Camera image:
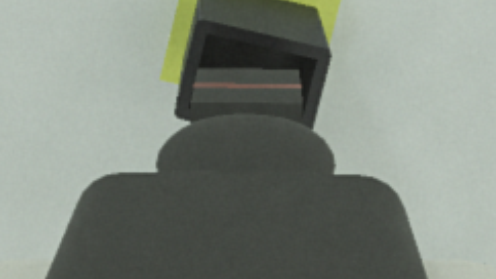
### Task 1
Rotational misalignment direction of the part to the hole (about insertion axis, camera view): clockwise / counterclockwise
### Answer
counterclockwise
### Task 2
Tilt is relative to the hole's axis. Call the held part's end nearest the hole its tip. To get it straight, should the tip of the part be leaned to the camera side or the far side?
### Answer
Lean it 2° to the camera side.
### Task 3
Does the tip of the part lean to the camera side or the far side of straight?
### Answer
It leans to the far side, by 2°.
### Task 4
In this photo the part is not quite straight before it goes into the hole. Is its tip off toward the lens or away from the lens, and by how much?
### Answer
Away from the lens, 2°
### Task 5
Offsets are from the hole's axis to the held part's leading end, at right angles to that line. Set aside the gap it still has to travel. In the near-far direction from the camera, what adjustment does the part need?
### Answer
Move it nearer the camera.
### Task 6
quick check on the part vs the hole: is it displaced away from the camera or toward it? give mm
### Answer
away from the camera, 1.6 mm
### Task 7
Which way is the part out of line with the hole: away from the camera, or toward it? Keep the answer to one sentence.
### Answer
It is out of line away from the camera.
